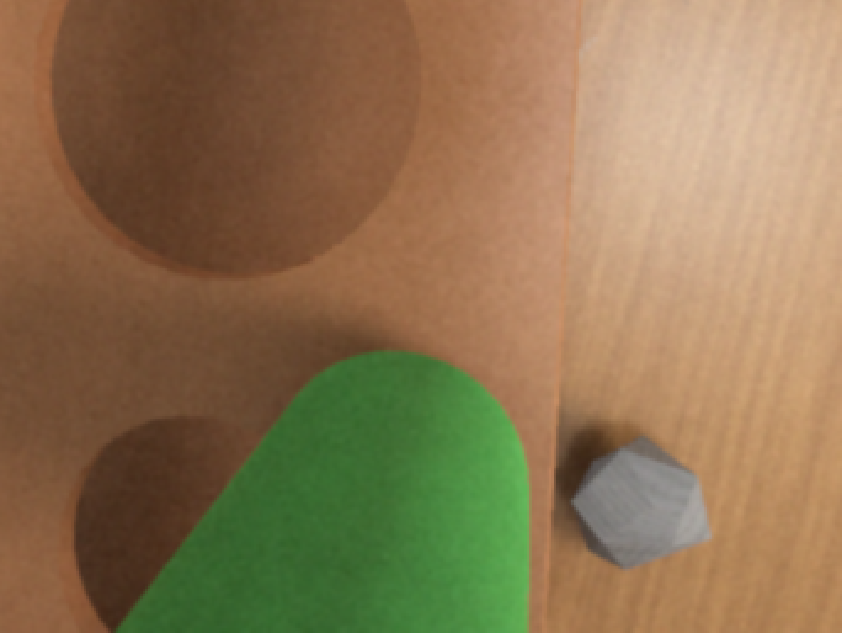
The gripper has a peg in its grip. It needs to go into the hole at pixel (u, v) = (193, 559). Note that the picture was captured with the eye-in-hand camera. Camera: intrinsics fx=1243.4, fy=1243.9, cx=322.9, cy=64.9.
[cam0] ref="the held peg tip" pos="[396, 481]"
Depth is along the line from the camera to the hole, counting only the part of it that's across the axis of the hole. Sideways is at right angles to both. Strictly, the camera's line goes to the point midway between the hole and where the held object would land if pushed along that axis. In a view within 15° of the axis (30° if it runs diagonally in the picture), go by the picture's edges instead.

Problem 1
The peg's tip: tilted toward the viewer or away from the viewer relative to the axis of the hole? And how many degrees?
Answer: 0 degrees
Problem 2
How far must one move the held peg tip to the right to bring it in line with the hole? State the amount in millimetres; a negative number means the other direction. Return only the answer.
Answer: -15.0
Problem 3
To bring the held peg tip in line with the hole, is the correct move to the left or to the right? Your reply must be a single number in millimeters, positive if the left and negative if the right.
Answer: 15.0
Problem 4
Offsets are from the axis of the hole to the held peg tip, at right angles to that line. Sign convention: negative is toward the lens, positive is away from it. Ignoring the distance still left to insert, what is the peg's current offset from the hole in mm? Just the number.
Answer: -21.7
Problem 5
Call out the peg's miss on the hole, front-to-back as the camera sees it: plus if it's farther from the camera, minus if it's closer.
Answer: -21.7 mm
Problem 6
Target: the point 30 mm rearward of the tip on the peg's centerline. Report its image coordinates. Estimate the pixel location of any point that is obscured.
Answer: [356, 597]
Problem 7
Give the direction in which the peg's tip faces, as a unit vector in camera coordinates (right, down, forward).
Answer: [0.17, 0.02, 0.99]
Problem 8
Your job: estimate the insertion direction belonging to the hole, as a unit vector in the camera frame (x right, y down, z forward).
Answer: [0.17, 0.02, 0.99]
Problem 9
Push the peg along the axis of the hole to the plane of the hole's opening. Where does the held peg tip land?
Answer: [402, 463]
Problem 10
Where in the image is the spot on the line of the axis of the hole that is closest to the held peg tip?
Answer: [177, 581]
